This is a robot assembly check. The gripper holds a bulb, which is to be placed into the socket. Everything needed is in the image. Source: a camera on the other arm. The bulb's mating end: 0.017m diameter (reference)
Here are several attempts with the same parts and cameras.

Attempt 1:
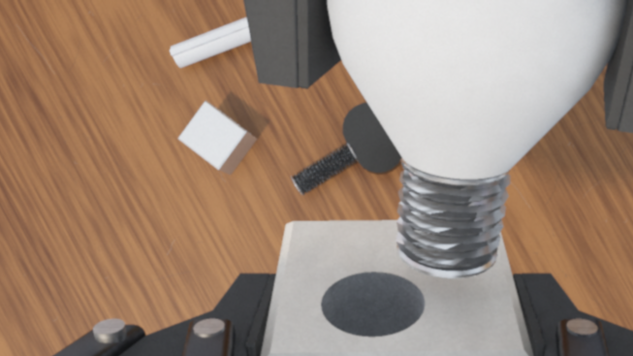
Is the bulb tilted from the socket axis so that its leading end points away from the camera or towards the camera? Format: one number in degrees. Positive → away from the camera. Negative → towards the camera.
-4
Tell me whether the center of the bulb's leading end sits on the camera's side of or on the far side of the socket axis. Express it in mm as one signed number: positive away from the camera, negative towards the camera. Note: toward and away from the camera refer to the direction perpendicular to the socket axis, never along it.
3
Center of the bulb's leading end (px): (446, 253)
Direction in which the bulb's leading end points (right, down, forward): [-0.06, 0.84, 0.55]

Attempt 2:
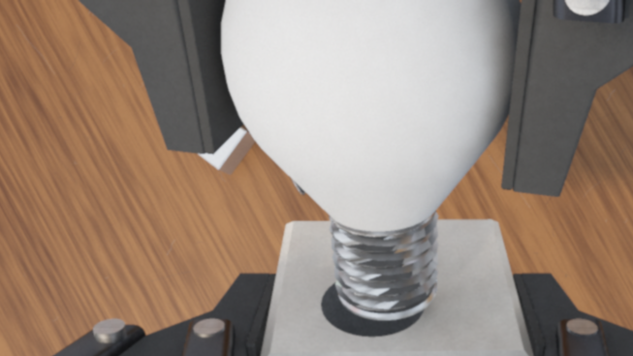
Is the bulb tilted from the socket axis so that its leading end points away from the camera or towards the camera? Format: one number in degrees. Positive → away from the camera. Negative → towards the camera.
-1
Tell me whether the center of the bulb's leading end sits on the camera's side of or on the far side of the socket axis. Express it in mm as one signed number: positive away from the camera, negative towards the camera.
0
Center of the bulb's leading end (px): (387, 290)
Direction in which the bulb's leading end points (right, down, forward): [0.04, 0.80, 0.60]

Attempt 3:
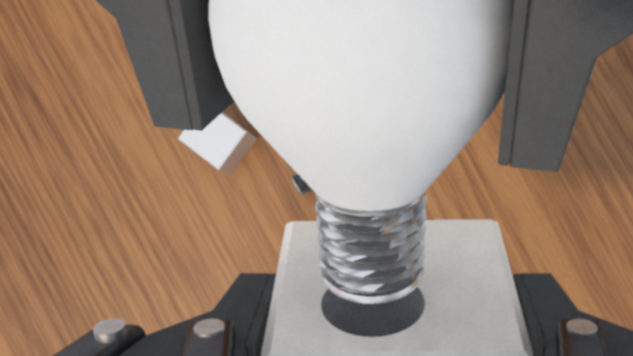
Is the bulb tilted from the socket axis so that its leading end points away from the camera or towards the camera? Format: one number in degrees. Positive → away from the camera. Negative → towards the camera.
0
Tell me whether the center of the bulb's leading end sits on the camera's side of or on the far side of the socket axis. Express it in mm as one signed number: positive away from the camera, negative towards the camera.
0
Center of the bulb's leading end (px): (372, 274)
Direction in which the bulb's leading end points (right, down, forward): [0.00, 0.80, 0.61]

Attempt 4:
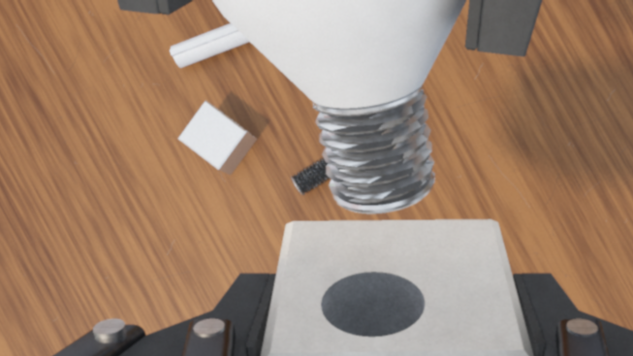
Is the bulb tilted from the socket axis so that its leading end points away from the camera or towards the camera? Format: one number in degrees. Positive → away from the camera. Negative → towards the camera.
-2
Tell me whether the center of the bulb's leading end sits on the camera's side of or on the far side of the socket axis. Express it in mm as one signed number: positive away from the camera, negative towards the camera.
7
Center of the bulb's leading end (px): (383, 189)
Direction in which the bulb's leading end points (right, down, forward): [0.13, 0.81, 0.58]

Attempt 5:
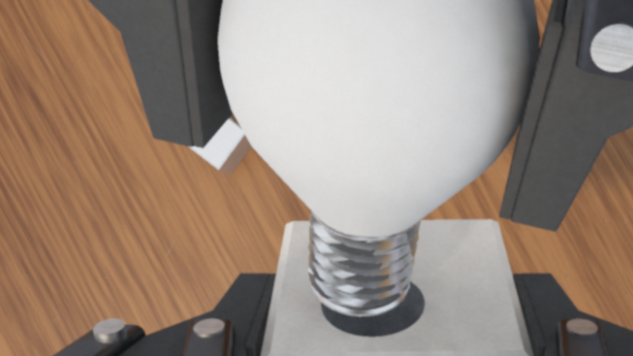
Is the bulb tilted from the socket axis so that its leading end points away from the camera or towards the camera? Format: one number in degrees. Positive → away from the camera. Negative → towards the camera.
7
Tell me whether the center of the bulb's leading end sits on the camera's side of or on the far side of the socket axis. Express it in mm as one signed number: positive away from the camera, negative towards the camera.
1
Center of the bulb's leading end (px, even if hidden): (359, 282)
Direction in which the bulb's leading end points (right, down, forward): [-0.10, 0.71, 0.69]

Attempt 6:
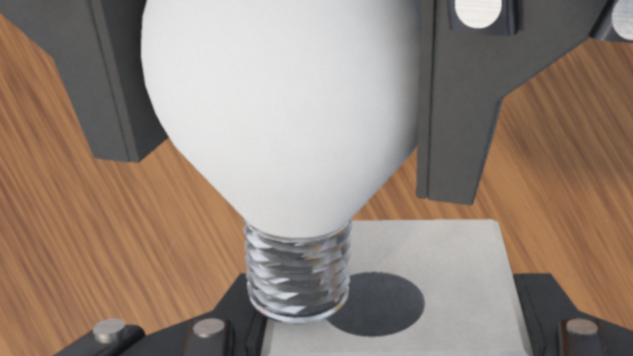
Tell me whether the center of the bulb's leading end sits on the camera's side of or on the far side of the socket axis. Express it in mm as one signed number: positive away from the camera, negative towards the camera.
2
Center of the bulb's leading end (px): (298, 294)
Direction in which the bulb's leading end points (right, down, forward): [-0.08, 0.79, 0.60]

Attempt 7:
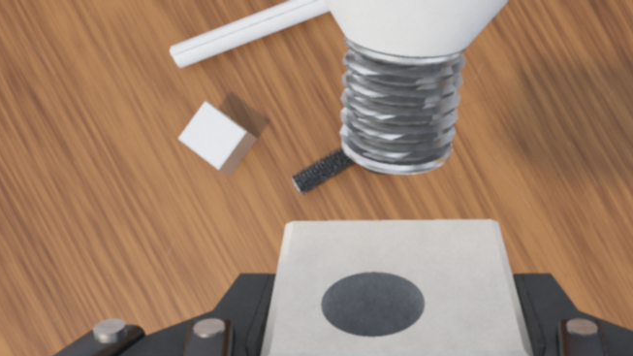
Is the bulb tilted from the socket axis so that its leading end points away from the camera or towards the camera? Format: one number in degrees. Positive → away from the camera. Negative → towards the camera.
1
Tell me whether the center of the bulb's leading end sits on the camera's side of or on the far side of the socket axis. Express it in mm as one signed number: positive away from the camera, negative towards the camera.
4
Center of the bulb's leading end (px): (396, 148)
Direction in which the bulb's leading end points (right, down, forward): [-0.08, 0.78, 0.62]

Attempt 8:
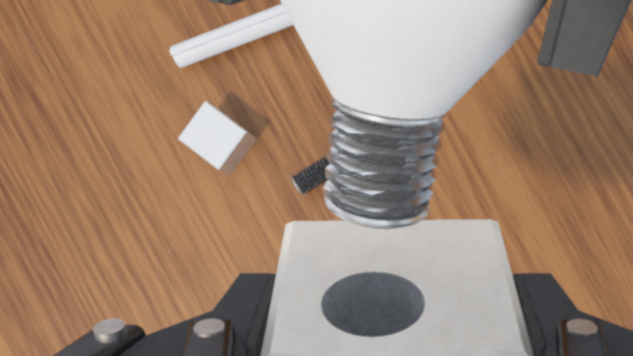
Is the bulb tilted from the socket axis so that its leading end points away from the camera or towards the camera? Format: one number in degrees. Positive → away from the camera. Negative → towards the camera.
-6
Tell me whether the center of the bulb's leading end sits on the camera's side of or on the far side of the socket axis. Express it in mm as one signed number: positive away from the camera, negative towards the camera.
3
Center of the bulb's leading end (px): (376, 206)
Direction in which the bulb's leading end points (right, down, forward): [-0.14, 0.84, 0.52]
